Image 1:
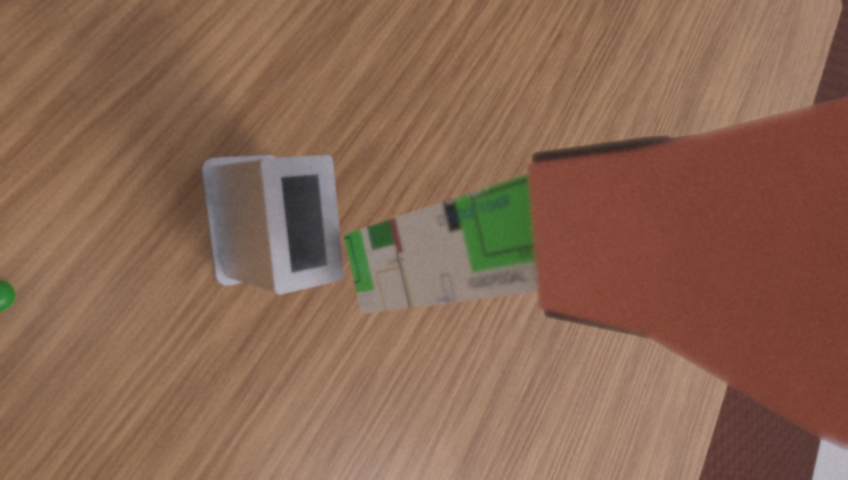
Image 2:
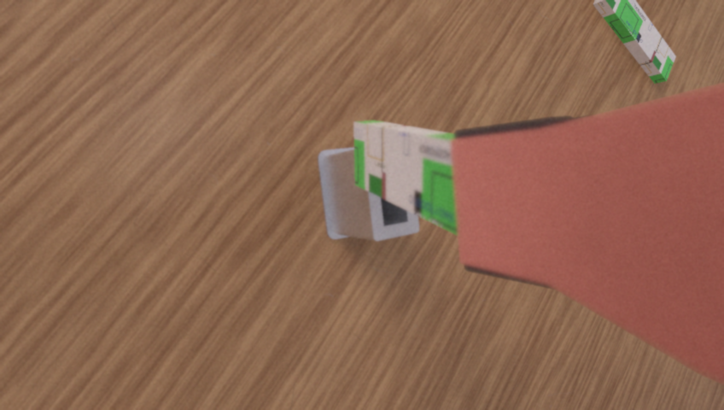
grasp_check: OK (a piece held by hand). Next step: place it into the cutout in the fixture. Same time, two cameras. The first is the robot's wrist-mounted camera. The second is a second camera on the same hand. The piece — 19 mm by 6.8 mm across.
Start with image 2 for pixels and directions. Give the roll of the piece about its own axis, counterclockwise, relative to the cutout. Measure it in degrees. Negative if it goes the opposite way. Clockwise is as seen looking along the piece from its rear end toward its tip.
0

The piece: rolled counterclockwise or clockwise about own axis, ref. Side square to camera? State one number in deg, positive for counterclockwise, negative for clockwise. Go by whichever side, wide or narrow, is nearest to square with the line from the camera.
+21

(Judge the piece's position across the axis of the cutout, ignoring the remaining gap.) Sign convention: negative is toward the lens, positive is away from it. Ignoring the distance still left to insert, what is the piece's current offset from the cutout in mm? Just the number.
-11.5

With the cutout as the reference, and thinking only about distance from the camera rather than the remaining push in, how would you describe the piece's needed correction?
Further from the camera

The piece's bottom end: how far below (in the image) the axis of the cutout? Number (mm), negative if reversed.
-13.0

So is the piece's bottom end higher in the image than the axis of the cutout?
Yes

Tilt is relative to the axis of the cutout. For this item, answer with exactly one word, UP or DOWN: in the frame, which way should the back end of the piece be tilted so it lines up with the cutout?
UP

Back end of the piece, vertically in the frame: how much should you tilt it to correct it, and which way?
13°, up

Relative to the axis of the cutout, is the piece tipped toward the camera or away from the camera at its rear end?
Toward

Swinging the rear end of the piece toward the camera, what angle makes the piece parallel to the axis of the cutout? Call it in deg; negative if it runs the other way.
-4
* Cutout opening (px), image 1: (304, 222)
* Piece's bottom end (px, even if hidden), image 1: (360, 272)
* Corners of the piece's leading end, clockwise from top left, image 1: (345, 239), (360, 237), (375, 303), (361, 308)
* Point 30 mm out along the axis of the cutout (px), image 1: (383, 228)
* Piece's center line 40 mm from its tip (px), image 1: (487, 243)
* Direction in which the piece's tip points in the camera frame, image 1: [-0.66, 0.19, 0.73]
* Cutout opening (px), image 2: (392, 191)
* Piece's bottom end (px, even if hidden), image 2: (362, 152)
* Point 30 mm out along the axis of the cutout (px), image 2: (453, 189)
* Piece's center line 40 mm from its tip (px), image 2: (440, 177)
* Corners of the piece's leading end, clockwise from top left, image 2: (355, 125), (369, 124), (369, 178), (356, 179)
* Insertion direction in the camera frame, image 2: [-0.46, 0.00, 0.89]
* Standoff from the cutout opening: 3.9 mm
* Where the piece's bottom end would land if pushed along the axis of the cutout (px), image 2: (356, 153)
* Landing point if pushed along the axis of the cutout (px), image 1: (351, 270)
